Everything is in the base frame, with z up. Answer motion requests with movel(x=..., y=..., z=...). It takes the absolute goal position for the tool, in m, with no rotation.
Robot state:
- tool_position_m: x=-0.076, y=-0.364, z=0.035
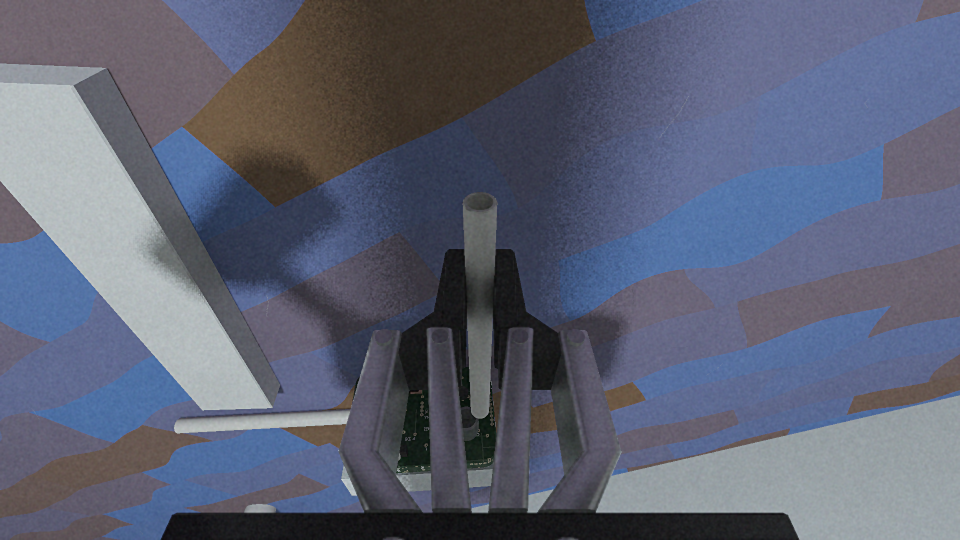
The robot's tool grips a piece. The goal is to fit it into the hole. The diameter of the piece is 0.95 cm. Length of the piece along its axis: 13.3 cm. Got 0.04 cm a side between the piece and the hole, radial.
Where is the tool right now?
x=-0.076, y=-0.364, z=0.035
